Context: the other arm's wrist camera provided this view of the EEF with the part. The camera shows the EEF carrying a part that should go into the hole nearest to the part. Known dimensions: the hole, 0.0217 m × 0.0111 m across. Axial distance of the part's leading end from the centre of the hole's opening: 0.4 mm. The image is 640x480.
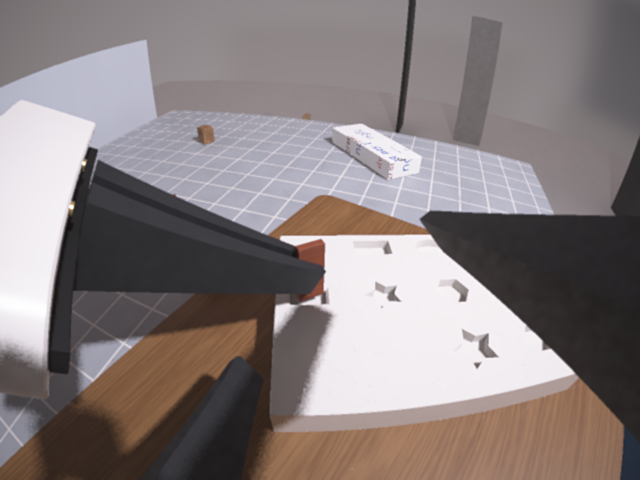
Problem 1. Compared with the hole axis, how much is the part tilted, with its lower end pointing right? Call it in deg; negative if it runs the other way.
0

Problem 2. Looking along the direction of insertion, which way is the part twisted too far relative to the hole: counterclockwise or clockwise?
counterclockwise

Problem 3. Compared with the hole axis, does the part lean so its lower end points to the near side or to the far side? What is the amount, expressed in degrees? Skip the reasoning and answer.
3° to the near side

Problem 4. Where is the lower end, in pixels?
(310, 295)

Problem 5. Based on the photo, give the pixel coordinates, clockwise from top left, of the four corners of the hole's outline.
(289, 289), (325, 288), (326, 302), (289, 303)

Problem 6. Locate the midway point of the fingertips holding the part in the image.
(313, 273)

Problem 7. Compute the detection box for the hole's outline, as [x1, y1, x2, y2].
[289, 288, 326, 303]

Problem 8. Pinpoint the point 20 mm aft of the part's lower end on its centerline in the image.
(310, 269)

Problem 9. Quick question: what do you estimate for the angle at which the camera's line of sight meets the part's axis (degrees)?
46

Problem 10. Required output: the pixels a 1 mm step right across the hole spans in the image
1.7

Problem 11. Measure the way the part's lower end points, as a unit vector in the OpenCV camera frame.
[-0.02, 0.82, 0.57]

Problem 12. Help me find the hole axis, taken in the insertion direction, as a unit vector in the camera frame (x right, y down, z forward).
[-0.02, 0.79, 0.61]

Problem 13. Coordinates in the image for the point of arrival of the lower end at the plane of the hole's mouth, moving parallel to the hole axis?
(310, 295)
